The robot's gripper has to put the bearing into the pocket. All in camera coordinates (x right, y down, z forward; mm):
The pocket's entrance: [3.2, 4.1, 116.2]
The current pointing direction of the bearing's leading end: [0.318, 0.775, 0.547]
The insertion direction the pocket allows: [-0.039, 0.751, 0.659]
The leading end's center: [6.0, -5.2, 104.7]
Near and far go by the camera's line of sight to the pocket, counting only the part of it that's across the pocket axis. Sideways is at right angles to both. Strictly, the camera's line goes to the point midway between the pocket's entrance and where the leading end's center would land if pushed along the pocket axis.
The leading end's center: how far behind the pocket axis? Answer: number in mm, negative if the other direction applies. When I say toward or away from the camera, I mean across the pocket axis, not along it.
-2.3
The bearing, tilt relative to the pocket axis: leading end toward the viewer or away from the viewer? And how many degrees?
4° toward
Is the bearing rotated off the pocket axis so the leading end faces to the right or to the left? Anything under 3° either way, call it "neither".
right
